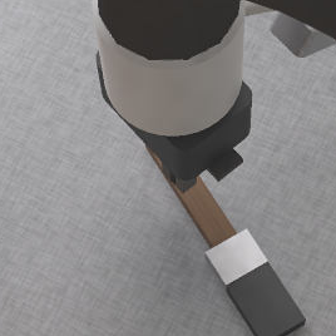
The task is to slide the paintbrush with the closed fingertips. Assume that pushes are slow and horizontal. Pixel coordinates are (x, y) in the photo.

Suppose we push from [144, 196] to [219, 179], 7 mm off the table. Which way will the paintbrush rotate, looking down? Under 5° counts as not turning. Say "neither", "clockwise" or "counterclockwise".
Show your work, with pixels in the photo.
In the photo, it goes mostly right.
The center of mass is at [223, 241].
The push's line passes above the center of mass.
Pushing right, above the center of mass, turns it clockwise.
Answer: clockwise
